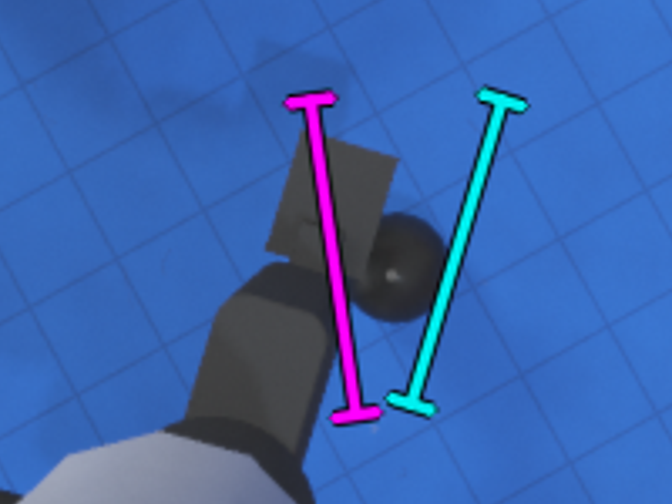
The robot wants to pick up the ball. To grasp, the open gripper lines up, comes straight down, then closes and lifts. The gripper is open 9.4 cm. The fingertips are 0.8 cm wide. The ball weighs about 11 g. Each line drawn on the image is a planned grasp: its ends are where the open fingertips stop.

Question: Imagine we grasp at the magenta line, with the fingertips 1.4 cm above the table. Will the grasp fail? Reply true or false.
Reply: true
